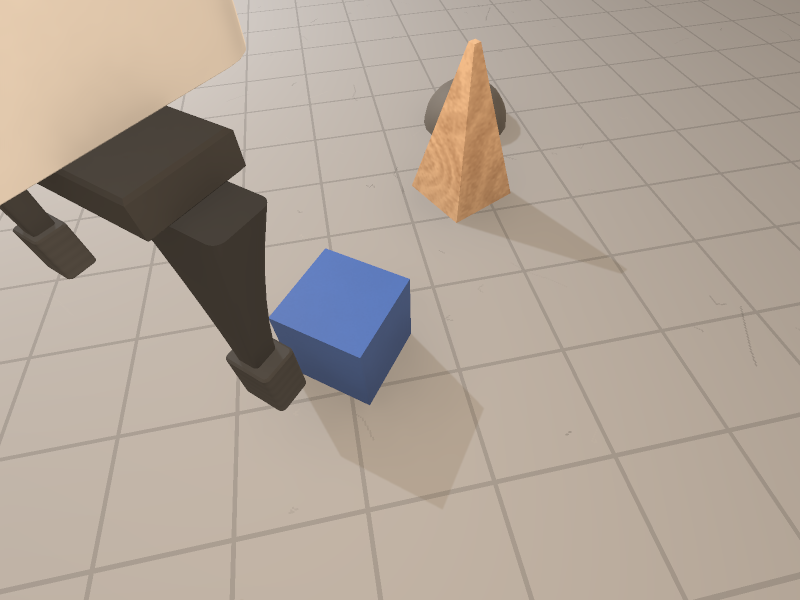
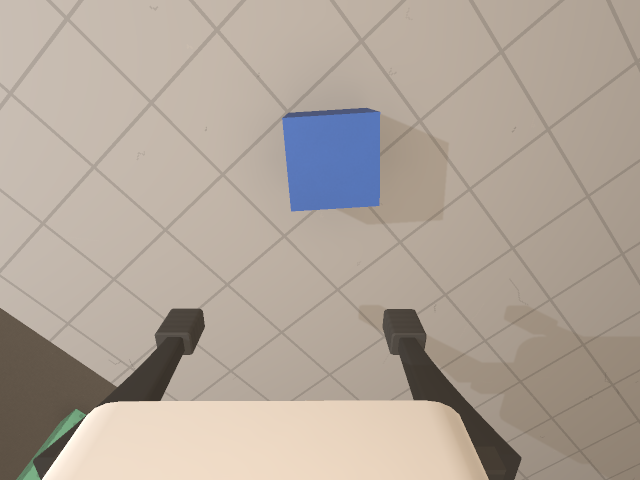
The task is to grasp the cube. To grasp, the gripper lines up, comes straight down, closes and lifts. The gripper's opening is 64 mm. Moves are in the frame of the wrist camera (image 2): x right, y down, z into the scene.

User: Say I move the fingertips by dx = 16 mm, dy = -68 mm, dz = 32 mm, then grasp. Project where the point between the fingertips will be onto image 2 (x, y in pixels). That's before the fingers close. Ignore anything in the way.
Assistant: [333, 151]

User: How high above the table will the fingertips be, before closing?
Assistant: 20 mm

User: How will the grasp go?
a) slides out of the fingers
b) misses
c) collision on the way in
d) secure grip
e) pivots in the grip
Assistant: d

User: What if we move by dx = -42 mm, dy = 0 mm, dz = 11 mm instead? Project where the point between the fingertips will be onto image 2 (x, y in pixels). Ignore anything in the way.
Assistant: [188, 312]

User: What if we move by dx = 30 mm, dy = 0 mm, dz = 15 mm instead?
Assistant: [370, 310]

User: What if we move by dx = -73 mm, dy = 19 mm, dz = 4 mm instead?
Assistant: [97, 367]
